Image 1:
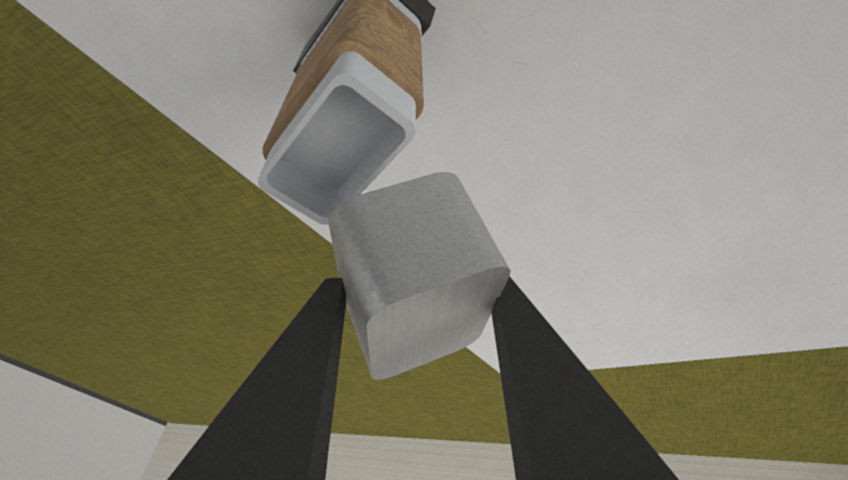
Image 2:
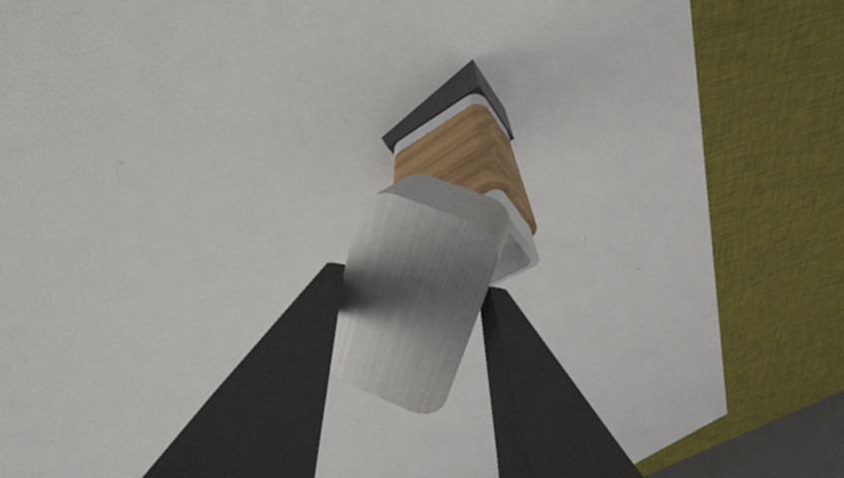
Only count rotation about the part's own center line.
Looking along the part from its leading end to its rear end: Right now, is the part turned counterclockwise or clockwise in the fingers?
Counterclockwise
